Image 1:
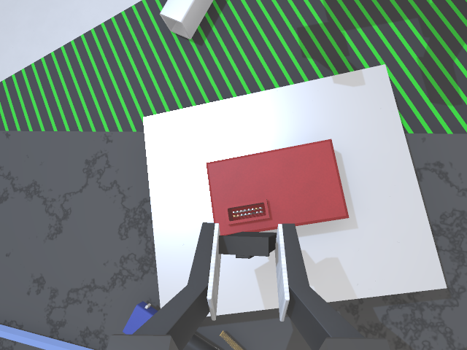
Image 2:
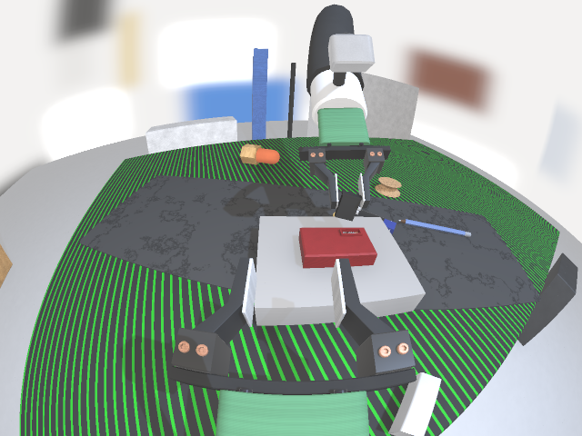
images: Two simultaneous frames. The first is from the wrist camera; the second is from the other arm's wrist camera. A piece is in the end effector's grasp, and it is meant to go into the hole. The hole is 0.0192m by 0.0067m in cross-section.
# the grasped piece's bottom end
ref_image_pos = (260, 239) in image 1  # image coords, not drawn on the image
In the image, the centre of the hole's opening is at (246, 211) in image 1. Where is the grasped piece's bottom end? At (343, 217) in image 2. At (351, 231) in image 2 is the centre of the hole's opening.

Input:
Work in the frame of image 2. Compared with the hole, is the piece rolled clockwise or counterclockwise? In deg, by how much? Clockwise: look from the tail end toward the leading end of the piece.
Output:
clockwise, 9°

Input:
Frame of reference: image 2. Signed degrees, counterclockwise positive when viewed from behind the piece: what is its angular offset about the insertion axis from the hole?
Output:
-9

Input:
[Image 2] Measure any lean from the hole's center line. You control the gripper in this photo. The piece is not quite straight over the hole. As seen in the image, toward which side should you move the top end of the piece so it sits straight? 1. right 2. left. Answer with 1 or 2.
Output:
2

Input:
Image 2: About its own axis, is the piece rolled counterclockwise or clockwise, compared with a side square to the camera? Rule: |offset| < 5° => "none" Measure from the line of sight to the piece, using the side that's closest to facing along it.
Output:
counterclockwise

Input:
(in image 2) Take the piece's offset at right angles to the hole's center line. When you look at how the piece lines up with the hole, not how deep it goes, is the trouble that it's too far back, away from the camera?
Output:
Yes

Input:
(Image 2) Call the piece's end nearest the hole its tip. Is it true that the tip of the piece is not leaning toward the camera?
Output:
No

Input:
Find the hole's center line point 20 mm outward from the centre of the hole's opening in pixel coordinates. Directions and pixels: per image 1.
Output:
(239, 210)

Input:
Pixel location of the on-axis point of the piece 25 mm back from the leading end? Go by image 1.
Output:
(244, 245)

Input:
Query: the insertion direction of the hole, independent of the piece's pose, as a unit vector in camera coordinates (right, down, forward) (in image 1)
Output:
[0.16, 0.16, 0.97]

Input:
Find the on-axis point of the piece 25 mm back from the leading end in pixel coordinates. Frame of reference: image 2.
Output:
(351, 196)

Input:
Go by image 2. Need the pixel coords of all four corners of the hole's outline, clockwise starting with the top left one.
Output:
(341, 229), (359, 229), (361, 233), (342, 233)

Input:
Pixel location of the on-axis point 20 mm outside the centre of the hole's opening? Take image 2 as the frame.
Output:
(355, 214)

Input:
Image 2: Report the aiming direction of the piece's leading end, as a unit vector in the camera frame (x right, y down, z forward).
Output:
[-0.21, 0.82, 0.54]

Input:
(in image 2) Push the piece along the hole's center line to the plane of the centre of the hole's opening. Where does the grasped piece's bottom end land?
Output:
(342, 222)

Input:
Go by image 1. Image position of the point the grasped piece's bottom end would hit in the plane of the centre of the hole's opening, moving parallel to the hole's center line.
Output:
(261, 238)

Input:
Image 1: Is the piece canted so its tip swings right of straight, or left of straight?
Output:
Right

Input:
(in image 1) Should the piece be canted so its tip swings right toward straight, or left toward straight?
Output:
Left
